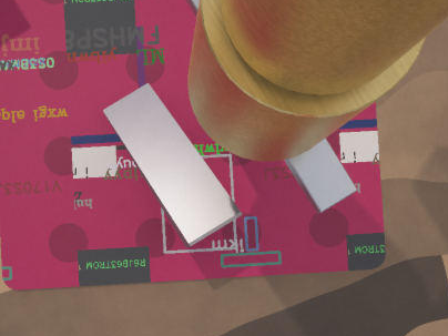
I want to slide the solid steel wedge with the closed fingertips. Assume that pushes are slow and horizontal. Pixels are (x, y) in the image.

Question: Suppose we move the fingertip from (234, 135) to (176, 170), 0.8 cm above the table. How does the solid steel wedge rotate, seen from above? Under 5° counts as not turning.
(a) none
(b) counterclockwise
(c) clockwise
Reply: b
